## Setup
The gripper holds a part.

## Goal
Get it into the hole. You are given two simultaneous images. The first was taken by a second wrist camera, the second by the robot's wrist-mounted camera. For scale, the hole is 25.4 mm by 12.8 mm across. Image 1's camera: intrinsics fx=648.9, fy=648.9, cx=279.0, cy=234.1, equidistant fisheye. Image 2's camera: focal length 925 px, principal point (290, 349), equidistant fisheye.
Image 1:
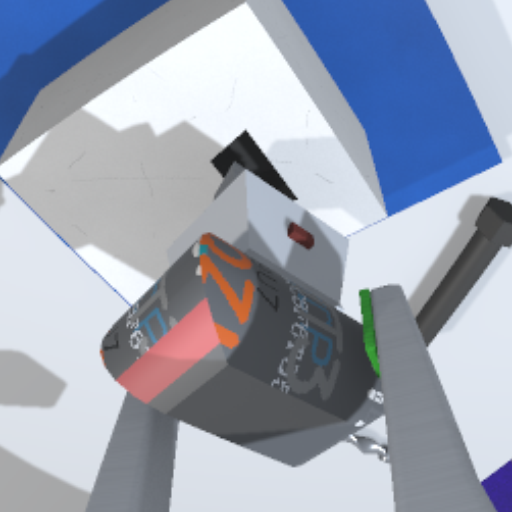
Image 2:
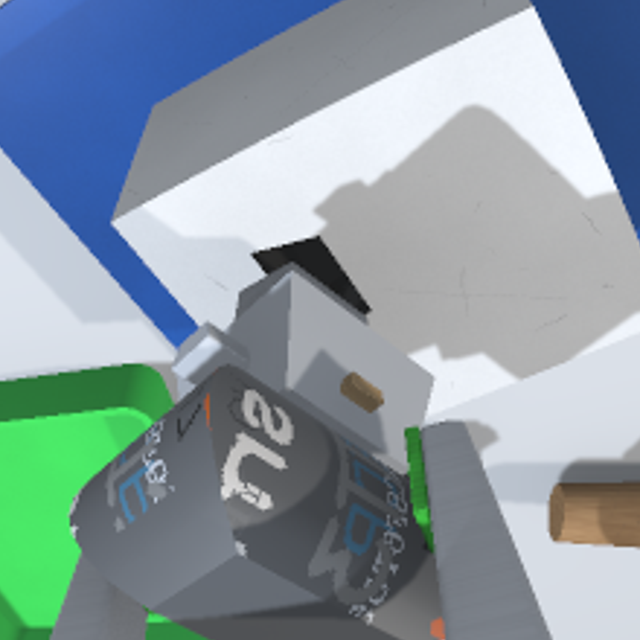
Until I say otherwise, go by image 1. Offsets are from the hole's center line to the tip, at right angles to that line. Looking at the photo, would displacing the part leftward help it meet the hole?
Yes

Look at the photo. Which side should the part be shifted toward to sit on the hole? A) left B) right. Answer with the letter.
A

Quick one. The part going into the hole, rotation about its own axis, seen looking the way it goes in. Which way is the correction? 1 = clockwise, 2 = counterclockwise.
1

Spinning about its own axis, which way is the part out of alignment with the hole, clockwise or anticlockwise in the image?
It's out anticlockwise.

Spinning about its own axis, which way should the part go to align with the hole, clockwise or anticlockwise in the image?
It should go clockwise.

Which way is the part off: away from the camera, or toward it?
away

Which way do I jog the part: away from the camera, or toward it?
toward

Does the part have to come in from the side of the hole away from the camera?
Yes
